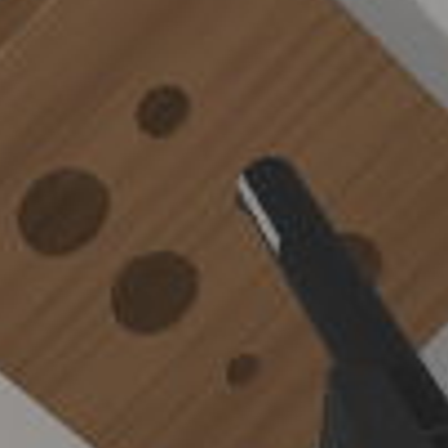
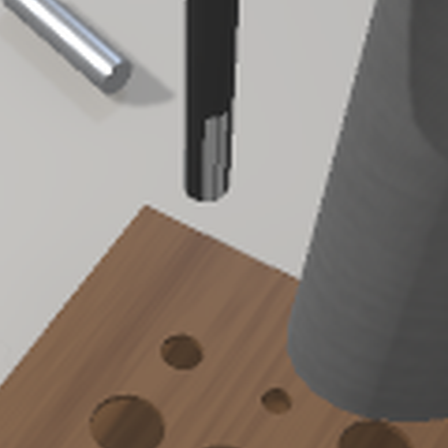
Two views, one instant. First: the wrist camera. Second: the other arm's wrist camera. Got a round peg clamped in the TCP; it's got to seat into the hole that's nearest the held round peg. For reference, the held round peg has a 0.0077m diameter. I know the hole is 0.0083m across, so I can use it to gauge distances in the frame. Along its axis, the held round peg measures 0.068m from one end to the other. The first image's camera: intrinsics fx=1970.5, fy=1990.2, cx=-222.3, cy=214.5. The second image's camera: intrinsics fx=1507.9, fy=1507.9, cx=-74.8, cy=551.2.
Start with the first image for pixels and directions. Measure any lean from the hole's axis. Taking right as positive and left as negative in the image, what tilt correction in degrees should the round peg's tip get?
-7°

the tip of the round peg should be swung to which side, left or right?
left

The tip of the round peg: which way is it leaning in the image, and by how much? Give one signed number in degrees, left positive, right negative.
-7°

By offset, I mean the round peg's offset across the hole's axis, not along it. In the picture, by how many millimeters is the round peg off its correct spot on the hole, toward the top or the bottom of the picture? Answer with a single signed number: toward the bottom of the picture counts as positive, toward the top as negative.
-5 mm

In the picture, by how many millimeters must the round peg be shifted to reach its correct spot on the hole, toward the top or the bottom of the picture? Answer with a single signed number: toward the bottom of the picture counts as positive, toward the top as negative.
+5 mm
